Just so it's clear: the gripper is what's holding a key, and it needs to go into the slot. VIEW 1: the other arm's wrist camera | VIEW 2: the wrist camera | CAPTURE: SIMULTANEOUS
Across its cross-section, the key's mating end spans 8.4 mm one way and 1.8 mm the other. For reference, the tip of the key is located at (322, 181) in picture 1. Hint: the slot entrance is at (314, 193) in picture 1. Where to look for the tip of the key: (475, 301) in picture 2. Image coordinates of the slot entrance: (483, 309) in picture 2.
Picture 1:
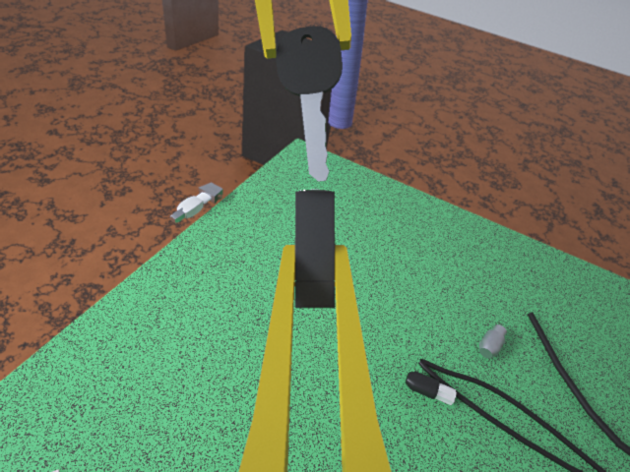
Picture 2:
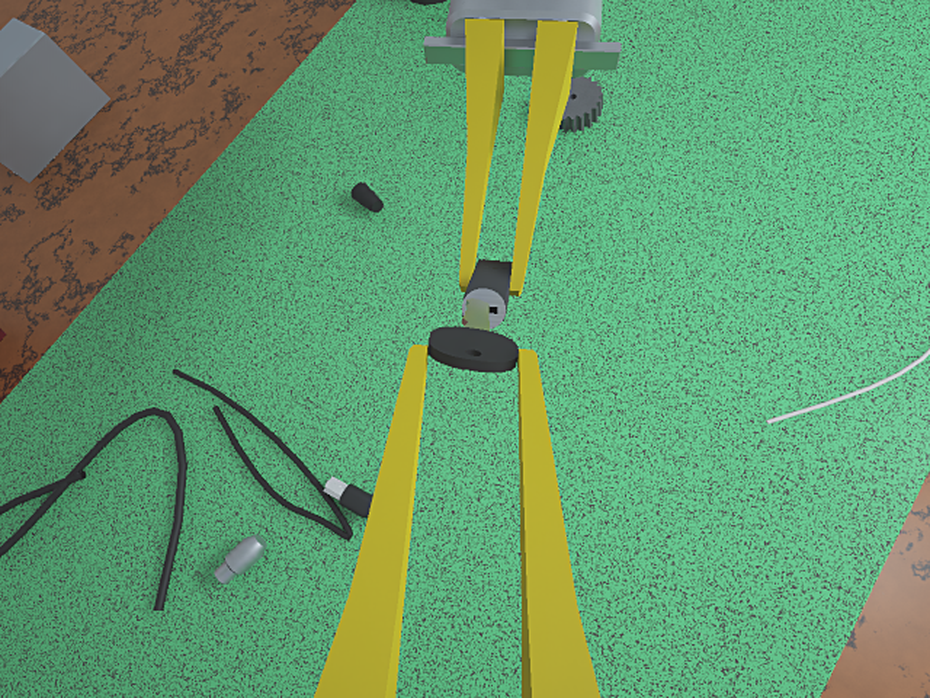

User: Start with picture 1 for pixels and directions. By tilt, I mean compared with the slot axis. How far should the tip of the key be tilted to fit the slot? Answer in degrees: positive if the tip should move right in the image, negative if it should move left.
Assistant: -6°

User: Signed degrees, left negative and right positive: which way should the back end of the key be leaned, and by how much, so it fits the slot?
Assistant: +6°

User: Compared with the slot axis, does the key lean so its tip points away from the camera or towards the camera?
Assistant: Away

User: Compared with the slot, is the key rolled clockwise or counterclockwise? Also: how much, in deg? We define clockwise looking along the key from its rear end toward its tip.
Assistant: Clockwise, 6°

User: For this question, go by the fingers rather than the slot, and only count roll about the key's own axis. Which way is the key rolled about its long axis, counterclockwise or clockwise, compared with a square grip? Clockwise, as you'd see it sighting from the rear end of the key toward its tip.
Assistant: Clockwise

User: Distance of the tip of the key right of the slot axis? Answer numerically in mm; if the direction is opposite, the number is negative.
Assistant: 2.6

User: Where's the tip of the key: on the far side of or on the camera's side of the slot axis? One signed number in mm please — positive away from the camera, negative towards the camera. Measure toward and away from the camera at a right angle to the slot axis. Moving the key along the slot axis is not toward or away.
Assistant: -4.0

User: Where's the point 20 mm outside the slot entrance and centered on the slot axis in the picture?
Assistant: (314, 138)

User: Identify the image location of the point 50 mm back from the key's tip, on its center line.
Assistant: (306, 37)

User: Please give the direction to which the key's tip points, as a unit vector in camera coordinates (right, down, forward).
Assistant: [0.11, 0.99, 0.04]

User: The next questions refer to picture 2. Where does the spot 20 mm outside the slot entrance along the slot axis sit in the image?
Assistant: (476, 335)

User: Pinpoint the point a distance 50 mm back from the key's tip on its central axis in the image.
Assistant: (472, 360)

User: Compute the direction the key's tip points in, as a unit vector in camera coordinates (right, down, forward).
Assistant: [0.03, -0.36, 0.93]

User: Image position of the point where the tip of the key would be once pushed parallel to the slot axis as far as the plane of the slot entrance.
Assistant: (476, 297)

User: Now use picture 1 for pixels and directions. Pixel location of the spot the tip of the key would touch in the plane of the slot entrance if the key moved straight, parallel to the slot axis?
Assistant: (322, 191)
